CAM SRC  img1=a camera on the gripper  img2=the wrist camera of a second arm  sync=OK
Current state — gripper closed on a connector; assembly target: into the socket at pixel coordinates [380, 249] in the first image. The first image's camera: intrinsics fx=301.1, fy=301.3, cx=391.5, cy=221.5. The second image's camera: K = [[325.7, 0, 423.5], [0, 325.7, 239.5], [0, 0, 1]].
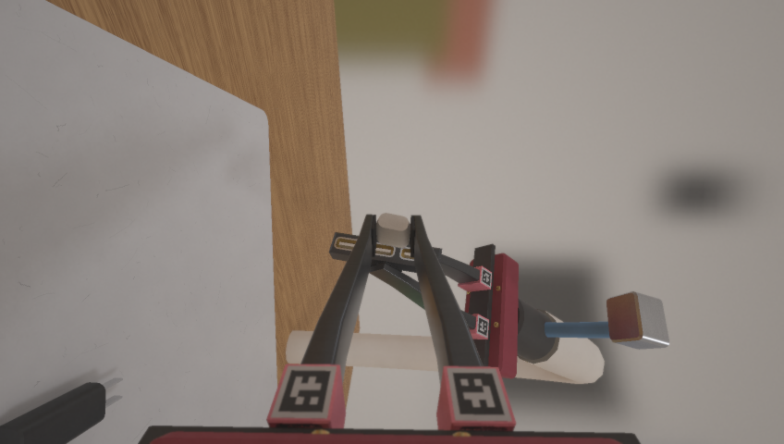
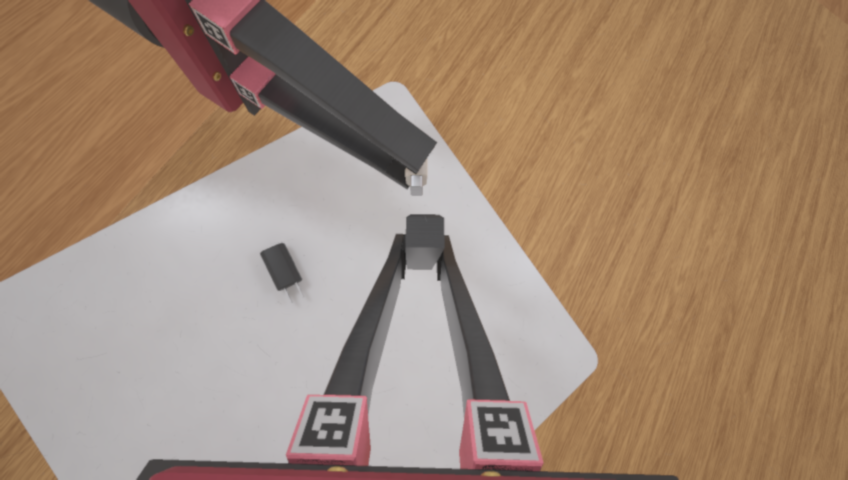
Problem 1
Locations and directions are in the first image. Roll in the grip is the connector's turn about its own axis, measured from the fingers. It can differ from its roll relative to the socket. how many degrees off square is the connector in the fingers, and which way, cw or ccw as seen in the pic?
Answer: 12° cw
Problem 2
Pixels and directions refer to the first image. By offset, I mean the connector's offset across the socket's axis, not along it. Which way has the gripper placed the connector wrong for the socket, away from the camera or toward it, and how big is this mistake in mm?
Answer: Toward the camera, 6 mm.
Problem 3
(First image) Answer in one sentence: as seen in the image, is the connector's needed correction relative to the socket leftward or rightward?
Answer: Its needed correction is leftward.
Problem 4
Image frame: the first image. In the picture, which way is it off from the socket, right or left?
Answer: right
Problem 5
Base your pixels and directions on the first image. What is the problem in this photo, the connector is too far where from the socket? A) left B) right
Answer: B
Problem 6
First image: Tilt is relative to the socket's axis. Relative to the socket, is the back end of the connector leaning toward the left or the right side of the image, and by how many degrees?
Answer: Toward the right side, 3 degrees
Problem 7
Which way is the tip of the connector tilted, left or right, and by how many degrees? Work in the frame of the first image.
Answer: Left, 3 degrees
